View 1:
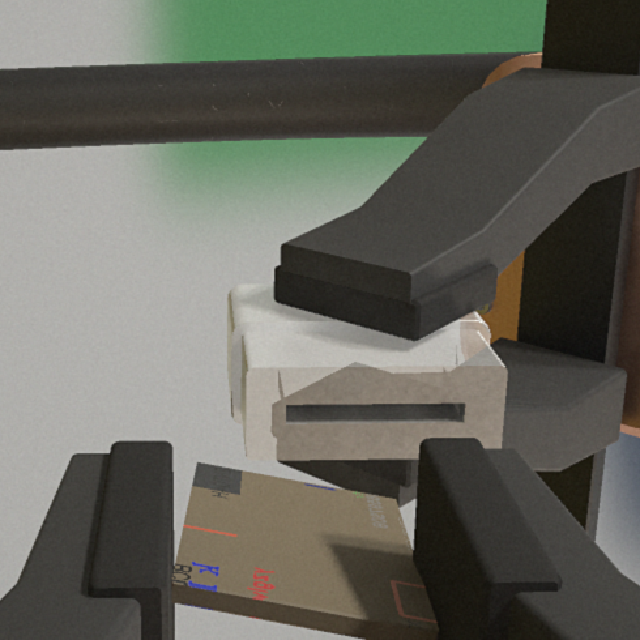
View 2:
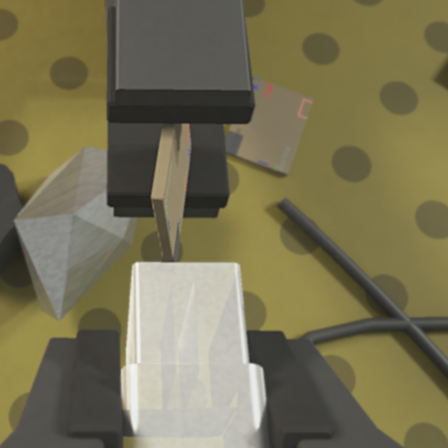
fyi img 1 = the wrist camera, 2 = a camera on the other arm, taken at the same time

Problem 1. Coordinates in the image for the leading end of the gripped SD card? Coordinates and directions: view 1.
[294, 488]
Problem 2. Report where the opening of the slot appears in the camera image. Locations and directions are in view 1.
[375, 413]
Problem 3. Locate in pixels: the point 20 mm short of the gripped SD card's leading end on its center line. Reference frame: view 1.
[299, 559]
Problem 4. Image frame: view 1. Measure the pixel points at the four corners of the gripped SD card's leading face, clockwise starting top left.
[197, 461], [395, 498], [392, 515], [194, 478]
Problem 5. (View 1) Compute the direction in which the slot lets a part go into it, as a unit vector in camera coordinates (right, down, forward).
[-0.03, -0.28, 0.96]
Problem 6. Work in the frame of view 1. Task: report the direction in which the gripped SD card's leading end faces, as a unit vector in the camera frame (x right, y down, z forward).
[0.05, -0.12, 0.99]
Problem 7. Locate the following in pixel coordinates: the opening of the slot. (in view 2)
[175, 314]
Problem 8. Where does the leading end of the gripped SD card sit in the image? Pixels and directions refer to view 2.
[164, 237]
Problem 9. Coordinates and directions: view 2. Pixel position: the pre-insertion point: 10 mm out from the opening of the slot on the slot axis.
[172, 255]
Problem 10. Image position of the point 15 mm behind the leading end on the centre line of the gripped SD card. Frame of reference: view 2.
[173, 173]
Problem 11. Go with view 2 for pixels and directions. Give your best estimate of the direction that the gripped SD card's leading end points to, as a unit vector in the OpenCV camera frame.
[-0.16, 0.81, -0.57]
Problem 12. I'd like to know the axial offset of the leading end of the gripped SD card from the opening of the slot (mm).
20.0
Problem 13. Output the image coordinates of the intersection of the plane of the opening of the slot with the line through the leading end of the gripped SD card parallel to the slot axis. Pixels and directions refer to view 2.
[168, 344]
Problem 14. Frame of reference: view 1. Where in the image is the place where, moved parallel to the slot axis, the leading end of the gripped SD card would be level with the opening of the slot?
[280, 415]
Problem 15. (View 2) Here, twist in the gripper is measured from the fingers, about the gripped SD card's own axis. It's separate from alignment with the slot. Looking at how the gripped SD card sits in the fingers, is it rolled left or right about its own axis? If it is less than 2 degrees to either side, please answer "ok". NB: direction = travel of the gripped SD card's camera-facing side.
left
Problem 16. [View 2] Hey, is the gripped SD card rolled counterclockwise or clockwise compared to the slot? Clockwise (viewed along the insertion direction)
clockwise
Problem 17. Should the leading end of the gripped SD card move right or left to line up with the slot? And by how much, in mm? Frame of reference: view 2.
1.3 mm right
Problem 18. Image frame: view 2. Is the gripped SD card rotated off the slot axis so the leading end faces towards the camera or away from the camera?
towards
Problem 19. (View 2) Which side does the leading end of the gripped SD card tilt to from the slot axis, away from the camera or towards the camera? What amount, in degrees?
5.3 degrees towards
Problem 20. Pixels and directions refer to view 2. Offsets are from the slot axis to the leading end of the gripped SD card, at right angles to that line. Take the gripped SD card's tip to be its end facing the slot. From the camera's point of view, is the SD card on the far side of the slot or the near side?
The far side
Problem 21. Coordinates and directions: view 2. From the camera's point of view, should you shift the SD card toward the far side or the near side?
The near side
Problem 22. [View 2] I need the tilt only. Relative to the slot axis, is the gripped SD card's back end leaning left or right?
right
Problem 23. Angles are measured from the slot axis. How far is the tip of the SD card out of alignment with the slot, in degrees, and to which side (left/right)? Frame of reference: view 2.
8.6 degrees, left
